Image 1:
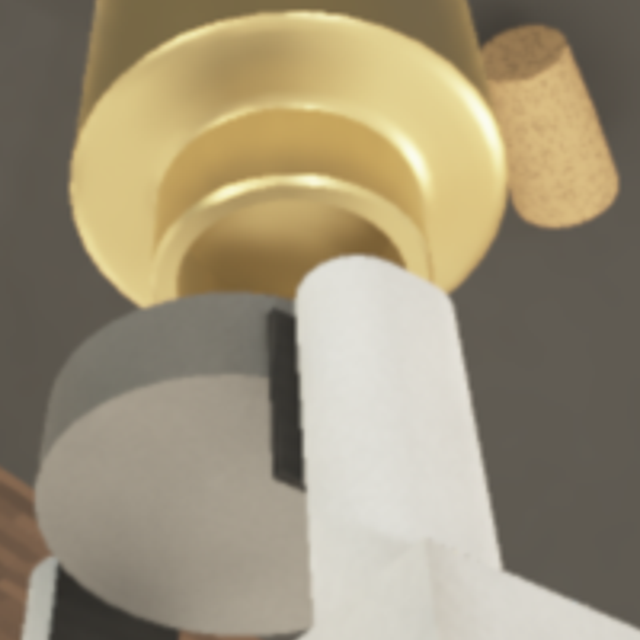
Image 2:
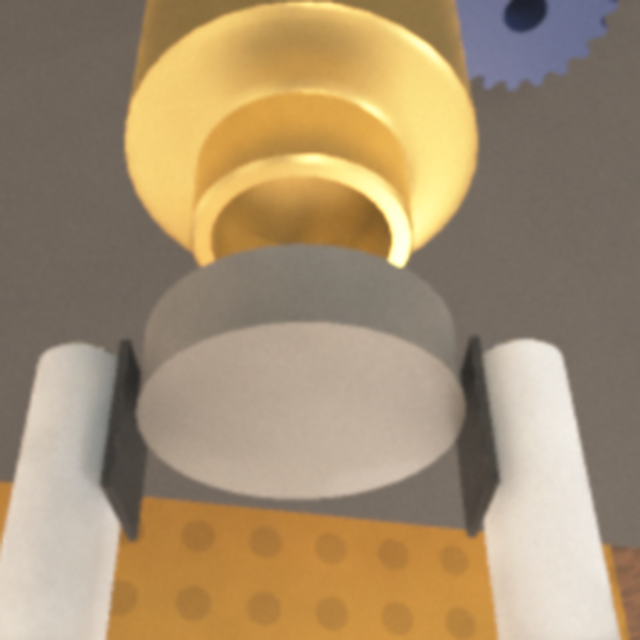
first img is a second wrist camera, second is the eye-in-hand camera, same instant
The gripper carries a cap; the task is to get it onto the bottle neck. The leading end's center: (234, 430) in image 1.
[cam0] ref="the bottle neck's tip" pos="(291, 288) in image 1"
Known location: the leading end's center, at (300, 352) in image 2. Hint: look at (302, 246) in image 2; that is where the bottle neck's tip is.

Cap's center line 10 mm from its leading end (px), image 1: (234, 502)
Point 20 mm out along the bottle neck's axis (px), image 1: (297, 406)
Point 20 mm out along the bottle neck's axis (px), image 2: (302, 344)
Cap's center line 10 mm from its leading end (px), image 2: (301, 413)
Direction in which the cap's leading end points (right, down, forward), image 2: [-0.02, -0.84, 0.54]
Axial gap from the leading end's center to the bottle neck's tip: 27.7 mm
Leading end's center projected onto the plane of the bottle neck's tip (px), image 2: (300, 207)
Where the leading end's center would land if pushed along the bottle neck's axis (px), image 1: (234, 261)
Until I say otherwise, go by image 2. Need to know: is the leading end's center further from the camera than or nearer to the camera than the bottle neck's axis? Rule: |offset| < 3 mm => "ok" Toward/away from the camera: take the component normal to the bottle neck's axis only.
Nearer
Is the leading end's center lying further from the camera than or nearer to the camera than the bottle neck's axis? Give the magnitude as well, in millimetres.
Nearer, 8.8 mm
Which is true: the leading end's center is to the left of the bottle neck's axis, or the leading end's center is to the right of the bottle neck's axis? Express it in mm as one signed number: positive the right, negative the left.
-0.2
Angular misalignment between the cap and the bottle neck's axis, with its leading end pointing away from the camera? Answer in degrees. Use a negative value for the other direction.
1
